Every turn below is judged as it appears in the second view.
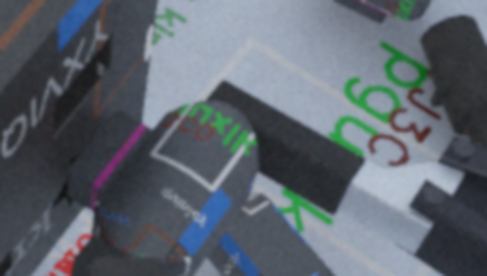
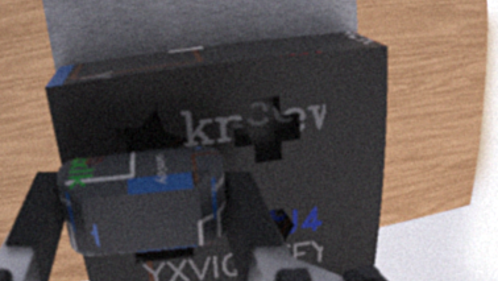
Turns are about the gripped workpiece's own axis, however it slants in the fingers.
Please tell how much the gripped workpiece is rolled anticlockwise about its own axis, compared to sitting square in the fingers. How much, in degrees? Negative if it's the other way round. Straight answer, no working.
6
